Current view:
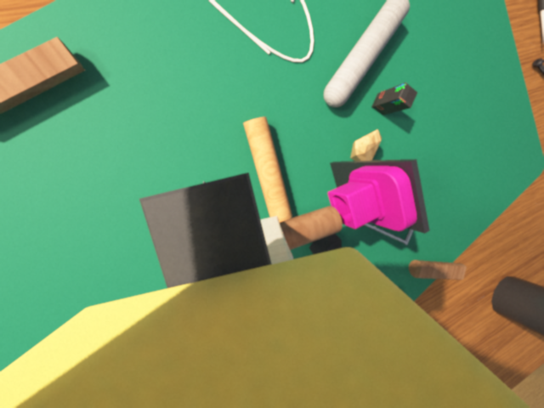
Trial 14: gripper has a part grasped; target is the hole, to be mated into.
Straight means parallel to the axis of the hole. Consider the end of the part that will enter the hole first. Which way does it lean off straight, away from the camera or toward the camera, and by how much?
Away from the camera, 7°
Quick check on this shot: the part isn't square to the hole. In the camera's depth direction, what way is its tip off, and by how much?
Away from the camera, 7°
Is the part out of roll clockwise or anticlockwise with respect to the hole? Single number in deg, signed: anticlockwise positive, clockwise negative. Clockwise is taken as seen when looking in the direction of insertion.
5
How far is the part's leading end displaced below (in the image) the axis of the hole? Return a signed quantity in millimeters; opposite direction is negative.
3.8
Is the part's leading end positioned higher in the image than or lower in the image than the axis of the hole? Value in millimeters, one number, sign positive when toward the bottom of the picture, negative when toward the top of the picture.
3.8
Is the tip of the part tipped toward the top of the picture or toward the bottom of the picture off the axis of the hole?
Down
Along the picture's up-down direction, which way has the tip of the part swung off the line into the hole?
Downward
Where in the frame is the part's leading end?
(333, 219)
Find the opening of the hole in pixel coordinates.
(340, 209)
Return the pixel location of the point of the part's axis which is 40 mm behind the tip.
(285, 235)
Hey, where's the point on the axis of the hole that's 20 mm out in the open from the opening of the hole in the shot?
(318, 220)
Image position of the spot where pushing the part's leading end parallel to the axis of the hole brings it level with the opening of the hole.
(342, 214)
